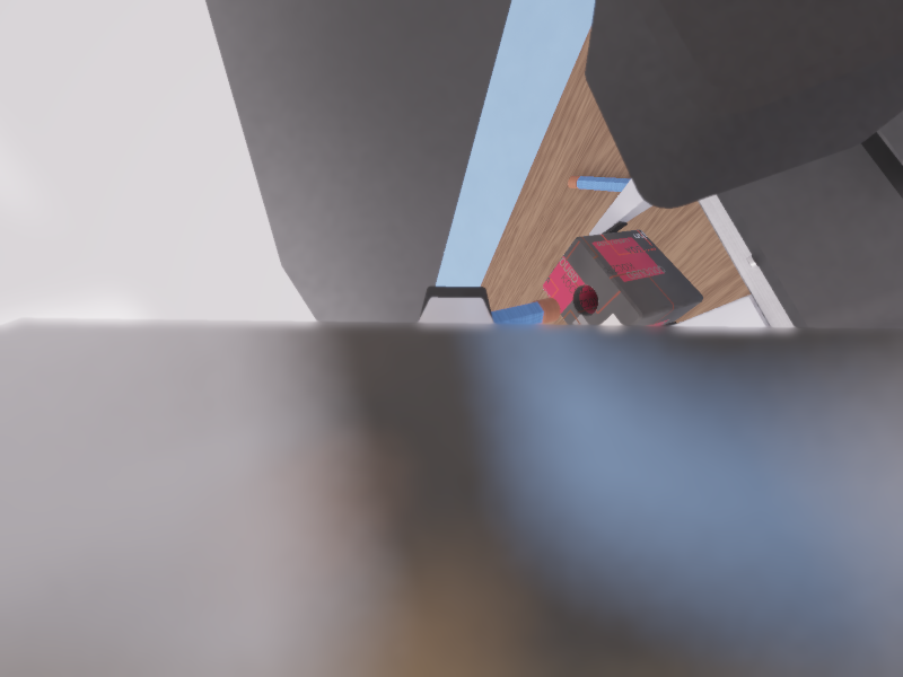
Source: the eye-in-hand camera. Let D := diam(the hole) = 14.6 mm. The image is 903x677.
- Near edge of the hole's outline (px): (597, 297)
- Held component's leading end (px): (553, 309)
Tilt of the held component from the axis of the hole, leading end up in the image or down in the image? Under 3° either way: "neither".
neither
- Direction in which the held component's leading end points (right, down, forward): [0.89, -0.21, 0.41]
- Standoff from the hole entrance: 21.3 mm
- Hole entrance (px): (584, 300)
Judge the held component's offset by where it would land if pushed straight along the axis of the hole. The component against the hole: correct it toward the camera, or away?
away
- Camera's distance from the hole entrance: 16.5 cm
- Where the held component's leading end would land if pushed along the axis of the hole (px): (588, 300)
